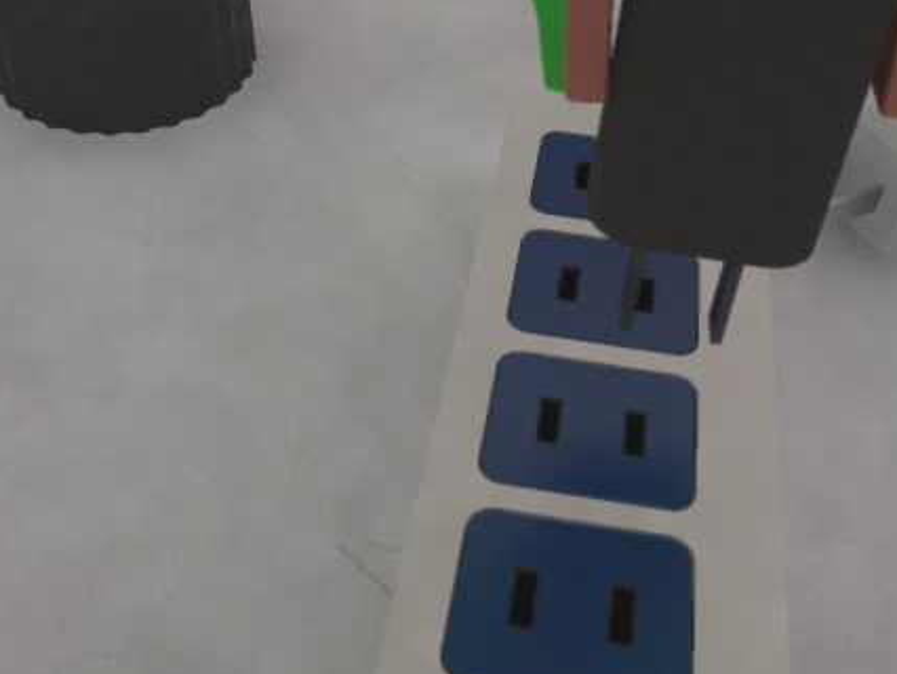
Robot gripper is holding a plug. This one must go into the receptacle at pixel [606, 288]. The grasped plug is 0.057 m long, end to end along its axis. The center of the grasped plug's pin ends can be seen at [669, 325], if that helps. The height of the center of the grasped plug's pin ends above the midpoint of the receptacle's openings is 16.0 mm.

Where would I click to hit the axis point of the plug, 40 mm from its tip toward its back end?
[737, 61]

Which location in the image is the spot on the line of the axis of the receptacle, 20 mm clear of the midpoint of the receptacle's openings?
[624, 197]

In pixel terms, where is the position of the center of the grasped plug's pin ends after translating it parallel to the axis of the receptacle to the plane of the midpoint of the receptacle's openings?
[650, 396]

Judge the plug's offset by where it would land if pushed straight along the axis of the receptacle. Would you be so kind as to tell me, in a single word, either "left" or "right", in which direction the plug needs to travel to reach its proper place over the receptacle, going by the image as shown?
left

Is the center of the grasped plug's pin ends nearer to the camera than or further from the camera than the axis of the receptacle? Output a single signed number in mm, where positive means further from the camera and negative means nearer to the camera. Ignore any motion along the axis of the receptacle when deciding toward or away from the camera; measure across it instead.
-20.6

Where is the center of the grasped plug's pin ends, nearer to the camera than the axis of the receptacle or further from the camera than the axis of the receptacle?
nearer

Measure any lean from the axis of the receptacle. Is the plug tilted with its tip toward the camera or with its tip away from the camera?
It's tilted 10° with its tip toward the camera.

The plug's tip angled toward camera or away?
toward

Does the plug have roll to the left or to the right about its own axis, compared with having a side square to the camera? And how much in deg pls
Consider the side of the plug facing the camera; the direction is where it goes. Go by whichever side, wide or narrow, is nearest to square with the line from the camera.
right, 10 degrees
